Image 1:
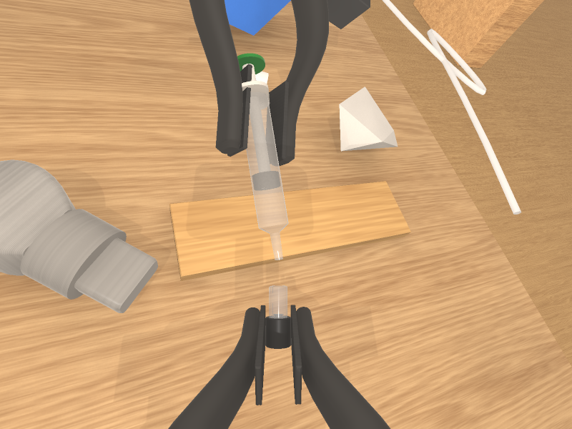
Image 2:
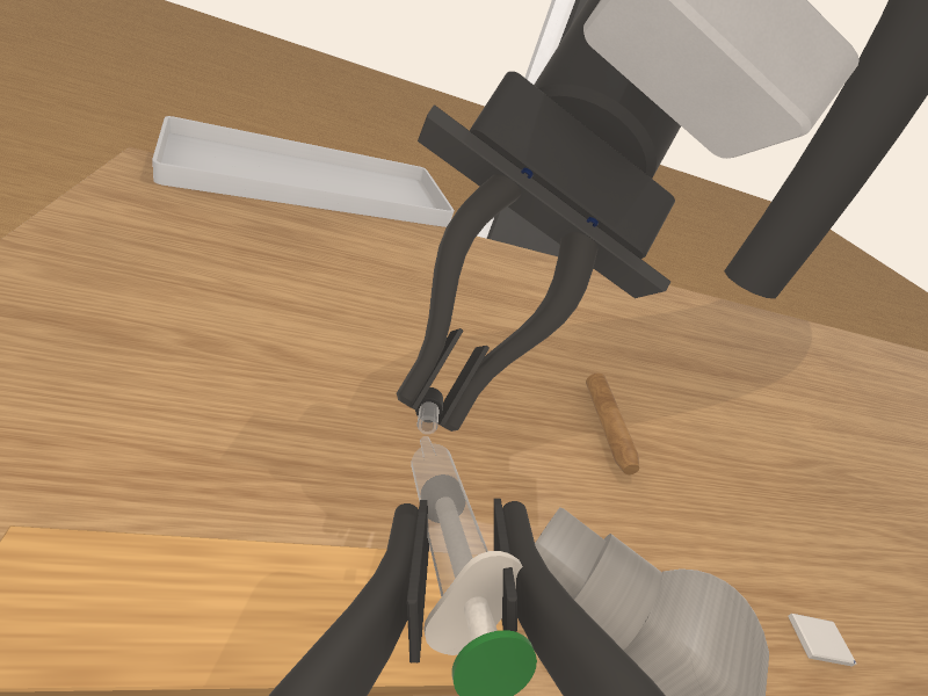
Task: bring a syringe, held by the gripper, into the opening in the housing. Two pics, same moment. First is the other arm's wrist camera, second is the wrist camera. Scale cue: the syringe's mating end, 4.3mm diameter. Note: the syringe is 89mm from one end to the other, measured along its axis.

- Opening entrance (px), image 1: [278, 286]
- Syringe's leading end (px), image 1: [279, 259]
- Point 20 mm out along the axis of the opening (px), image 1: [278, 239]
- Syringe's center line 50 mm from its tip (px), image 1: [261, 147]
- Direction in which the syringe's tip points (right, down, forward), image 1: [0.16, 0.99, -0.06]
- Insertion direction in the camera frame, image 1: [0.00, 0.98, -0.18]
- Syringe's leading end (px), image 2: [424, 440]
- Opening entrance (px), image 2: [427, 425]
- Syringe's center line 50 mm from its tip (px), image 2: [453, 533]
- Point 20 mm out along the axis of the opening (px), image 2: [424, 453]
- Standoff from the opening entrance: 11 mm
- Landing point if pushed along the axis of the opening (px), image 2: [426, 425]
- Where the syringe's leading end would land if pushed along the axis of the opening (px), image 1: [279, 286]
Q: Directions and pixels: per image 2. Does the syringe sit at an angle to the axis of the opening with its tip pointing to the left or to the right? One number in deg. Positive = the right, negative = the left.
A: -11.5
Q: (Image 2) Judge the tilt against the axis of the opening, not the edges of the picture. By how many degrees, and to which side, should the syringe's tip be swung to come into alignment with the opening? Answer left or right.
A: 11.5 degrees, right
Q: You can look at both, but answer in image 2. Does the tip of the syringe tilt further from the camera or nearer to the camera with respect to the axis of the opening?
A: Further
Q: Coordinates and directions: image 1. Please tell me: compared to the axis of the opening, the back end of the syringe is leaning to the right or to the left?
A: Left
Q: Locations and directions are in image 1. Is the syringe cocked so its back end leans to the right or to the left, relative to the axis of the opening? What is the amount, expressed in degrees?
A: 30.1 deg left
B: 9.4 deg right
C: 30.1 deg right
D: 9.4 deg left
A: D
